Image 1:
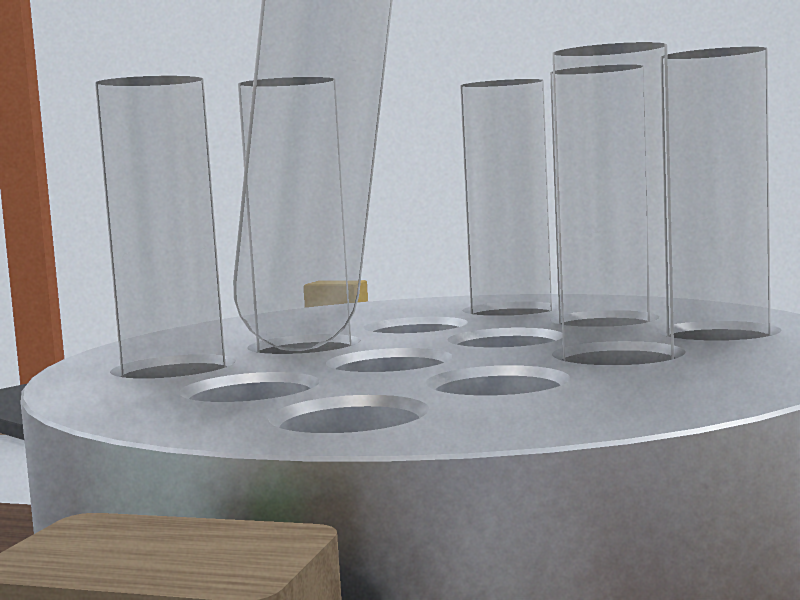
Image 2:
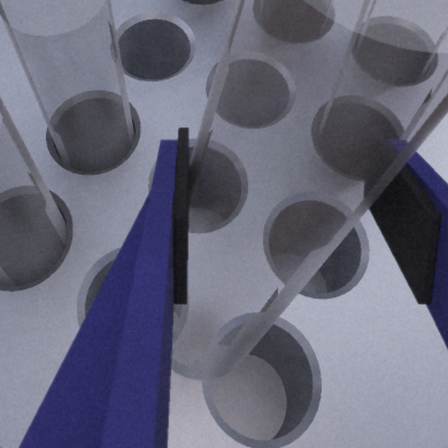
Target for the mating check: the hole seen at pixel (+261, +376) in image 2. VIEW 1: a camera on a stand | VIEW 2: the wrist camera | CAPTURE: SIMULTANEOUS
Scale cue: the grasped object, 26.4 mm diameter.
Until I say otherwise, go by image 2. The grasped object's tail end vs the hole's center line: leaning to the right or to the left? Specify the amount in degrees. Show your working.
Lower end at (194, 333)
50 mm back along its center line: (231, 260)
If it were straight, that would be at (193, 283)
The difference has a component of 38.2 px to the right
At about 5.17 px/mm, that's 38.2 / 5.17 = 7.4 mm
Its tail end leans asin(7.4 / 50) = 9° that way, so its lower end points to the left
Answer: right, 9°

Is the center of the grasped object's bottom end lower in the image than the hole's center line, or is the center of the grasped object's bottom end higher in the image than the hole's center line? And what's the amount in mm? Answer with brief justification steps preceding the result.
Lower end at (194, 333), hole at (261, 376)
Gap along the axis ≈ 10.8 mm
Pushed straight in, it lands at (194, 340)
Its miss has a component of 36.2 px toward the top of the picture
Scale that way ≈ 4.2 px/mm
Offset = 36.2 / 4.2 = 8.6 mm
Answer: higher, 8.6 mm

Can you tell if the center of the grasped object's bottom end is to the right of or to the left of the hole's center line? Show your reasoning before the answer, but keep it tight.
Lower end at (194, 333), hole at (261, 376)
Gap along the axis ≈ 10.8 mm
Pushed straight in, it lands at (194, 340)
Its miss has a component of 66.0 px to the left
Scale that way ≈ 3.73 px/mm
Offset = 66.0 / 3.73 = 17.7 mm
Answer: left

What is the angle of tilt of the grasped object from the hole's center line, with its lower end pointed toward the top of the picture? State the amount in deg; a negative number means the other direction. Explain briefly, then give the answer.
Lower end at (194, 333)
50 mm back along its center line: (231, 260)
If it were straight, that would be at (193, 283)
The difference has a component of 23.9 px toward the top of the picture
At about 5.38 px/mm, that's 23.9 / 5.38 = 4.4 mm
Its tail end leans asin(4.4 / 50) = 5° that way, so its lower end points toward the bottom of the picture
Answer: -5
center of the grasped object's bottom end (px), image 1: (290, 348)
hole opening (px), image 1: (349, 412)
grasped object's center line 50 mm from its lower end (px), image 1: (315, 109)
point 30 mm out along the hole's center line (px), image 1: (339, 261)
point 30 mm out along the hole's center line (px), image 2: (273, 359)
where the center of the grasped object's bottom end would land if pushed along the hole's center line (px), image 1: (293, 399)

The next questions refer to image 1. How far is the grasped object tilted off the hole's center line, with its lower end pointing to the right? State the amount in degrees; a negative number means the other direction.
-10

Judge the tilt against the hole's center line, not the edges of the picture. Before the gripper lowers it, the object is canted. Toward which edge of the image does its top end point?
Right
